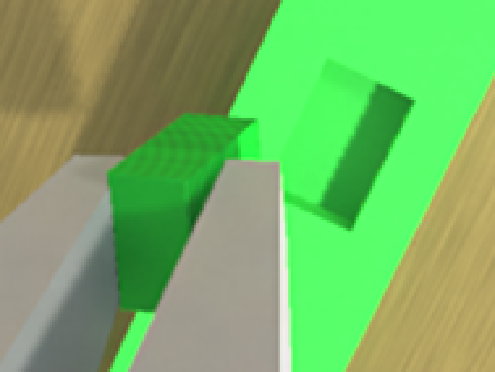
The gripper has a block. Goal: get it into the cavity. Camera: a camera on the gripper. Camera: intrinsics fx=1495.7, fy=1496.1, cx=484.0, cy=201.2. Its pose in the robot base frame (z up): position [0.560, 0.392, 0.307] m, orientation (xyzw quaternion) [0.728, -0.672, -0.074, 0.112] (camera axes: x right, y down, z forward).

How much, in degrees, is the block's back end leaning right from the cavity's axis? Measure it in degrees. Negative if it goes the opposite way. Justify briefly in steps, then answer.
Leading end at x=227, y=179
20 mm back along its center line: x=153, y=245
If it were straight, that would be at x=203, y=226
The difference has a component of 52.2 px left
At about 9.59 px/mm, that's 52.2 / 9.59 = 5.4 mm
Its back end leans asin(5.4 / 20) = 16° that way, so its leading end points right
Answer: -16
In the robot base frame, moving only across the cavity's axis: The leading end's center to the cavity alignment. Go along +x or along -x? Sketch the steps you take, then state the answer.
Move right ≈ 12.7 mm, along [0.09, -1.00, 0.00]
Move toward the bottom of the picture ≈ -1.4 mm, along [-1.00, -0.09, 0.00]
x: 12.7 × 0.09 + -1.4 × -1.0 = 2.5 mm
Answer: +x
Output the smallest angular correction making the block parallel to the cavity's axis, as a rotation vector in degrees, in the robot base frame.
[15, 8, 0]
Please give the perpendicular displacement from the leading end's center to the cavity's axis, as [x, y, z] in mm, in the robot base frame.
[2.5, -12.5, 0.0]
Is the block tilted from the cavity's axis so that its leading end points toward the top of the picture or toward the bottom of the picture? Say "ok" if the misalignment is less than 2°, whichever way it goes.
up
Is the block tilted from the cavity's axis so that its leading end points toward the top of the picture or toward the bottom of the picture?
up
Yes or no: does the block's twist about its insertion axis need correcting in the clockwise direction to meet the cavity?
Yes
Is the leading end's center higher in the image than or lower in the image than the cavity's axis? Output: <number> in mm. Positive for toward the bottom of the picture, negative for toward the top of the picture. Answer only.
1.4
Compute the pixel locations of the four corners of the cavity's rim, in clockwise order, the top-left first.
x=327, y=57, x=416, y=100, x=351, y=232, x=263, y=192
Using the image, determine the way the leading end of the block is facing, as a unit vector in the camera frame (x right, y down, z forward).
[0.23, -0.36, 0.90]
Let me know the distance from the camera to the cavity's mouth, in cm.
18.7 cm
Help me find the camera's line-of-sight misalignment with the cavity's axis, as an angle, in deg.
13°
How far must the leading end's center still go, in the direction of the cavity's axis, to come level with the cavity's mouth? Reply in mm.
Can't tell exactly from nearly end-on: about 0 to 20 mm. A look from the side would help.
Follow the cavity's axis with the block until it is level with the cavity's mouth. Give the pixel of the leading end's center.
x=237, y=158
